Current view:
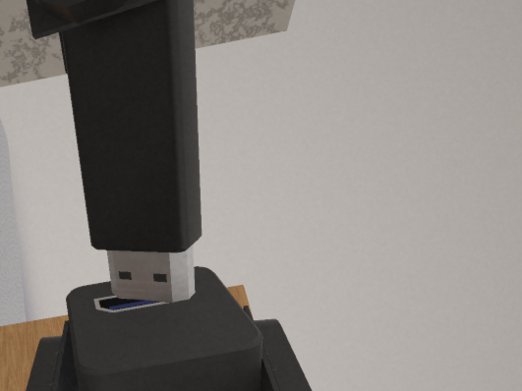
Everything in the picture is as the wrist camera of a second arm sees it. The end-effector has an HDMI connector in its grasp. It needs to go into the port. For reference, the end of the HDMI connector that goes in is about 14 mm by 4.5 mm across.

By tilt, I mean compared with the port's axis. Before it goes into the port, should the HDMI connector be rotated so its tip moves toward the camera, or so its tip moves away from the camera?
It should be rotated so its tip moves away from the camera.
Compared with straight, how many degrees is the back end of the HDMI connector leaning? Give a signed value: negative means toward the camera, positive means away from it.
+5°
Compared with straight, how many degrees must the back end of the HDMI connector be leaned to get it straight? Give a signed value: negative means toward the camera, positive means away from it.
-5°
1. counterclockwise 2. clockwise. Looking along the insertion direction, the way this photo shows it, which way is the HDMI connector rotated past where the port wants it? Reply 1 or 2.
2
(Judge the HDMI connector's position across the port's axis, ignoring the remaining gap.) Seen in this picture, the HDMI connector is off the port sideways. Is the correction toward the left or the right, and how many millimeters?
Toward the left, 2.3 mm
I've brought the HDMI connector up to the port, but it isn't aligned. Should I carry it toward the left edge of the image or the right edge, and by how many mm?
The left edge, 2.3 mm
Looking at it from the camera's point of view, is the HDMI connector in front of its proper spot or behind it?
front
